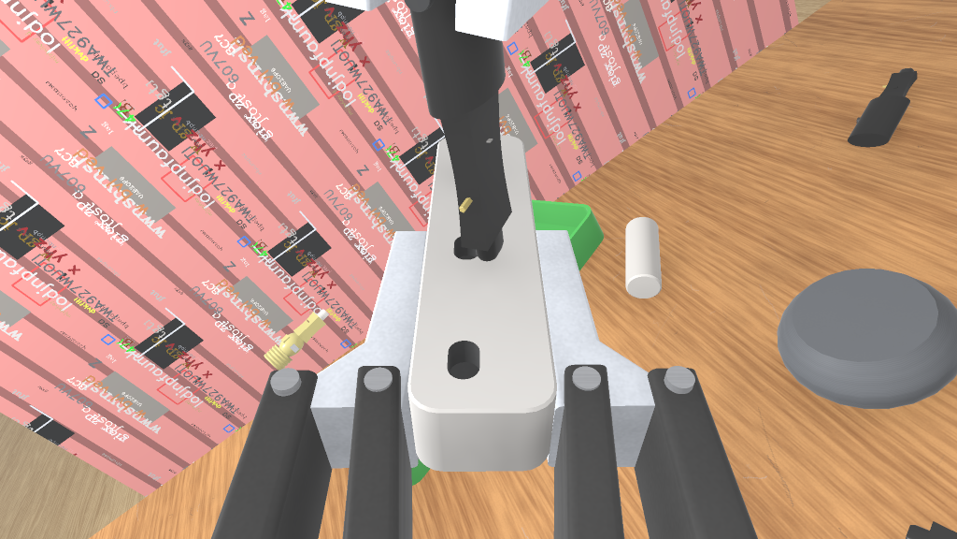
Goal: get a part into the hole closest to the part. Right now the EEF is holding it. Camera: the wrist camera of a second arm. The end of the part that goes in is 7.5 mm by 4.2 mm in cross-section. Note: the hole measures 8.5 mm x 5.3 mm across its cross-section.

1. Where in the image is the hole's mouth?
(466,247)

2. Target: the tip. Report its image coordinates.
(490,251)

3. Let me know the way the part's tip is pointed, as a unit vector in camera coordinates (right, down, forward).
[0.12, 0.77, 0.63]

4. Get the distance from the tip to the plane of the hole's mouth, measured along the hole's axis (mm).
2.3

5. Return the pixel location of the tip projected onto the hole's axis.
(466,237)

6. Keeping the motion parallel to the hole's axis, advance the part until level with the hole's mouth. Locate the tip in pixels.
(490,260)

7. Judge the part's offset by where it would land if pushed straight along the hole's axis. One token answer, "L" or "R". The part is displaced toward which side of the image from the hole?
R

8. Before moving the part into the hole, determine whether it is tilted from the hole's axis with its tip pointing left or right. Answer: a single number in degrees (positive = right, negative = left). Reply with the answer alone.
7

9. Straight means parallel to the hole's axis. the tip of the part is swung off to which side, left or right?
right

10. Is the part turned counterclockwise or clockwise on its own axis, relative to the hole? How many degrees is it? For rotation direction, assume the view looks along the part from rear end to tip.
23° clockwise

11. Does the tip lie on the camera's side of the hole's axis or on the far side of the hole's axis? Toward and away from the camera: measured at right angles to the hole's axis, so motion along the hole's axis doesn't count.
Camera's side

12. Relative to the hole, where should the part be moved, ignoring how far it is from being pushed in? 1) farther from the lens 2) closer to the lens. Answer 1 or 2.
1

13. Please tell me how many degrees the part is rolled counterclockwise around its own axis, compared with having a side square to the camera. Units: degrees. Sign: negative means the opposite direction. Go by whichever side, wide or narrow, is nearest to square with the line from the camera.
-26
